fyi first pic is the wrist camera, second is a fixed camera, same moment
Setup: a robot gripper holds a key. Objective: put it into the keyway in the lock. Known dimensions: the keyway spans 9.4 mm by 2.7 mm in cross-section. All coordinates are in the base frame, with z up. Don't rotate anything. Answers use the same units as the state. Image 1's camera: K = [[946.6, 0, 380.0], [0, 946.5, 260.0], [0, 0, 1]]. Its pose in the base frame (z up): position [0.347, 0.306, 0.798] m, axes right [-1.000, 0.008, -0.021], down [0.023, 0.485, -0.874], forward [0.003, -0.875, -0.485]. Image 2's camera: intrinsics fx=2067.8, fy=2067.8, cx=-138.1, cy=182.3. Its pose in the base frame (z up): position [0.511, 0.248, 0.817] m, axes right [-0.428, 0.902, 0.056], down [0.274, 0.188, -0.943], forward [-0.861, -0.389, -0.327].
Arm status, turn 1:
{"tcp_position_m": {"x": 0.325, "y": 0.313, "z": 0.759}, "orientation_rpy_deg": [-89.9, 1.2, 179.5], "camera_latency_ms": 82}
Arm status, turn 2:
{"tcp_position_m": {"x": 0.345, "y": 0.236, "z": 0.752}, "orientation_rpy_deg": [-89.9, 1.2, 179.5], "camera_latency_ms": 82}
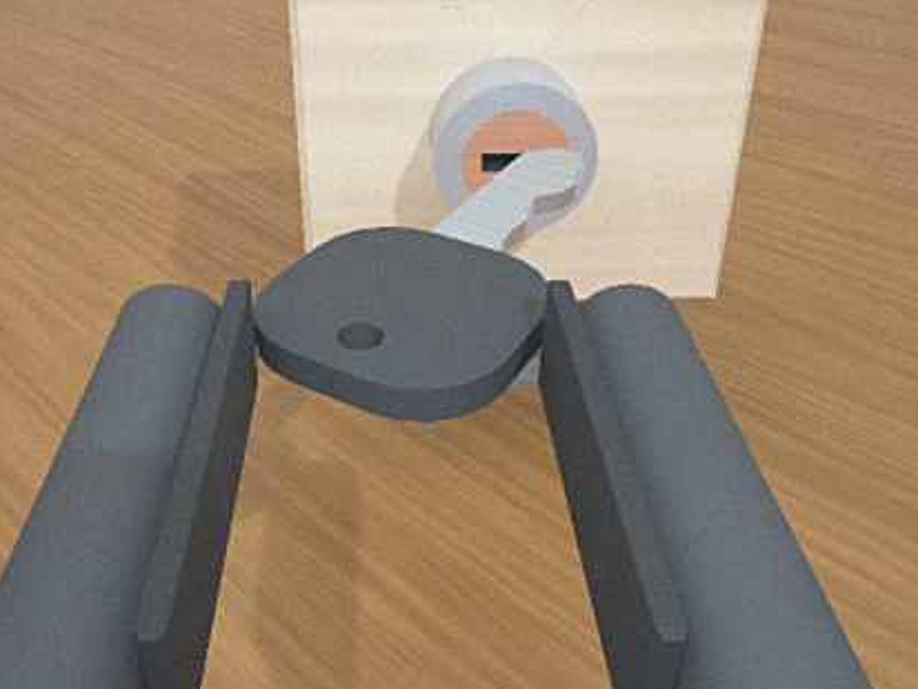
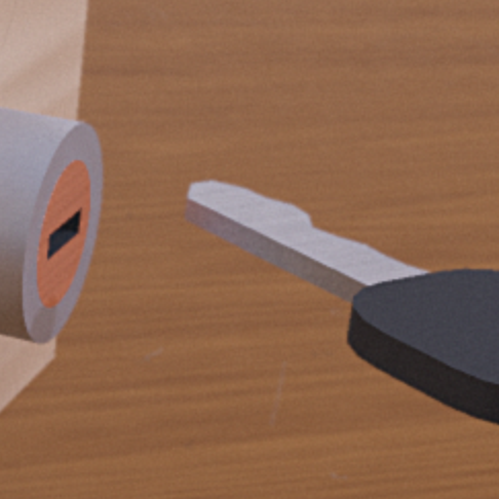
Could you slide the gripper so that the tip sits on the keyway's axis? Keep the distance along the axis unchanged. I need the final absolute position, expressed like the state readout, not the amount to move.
{"x": 0.349, "y": 0.236, "z": 0.747}
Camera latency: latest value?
82 ms
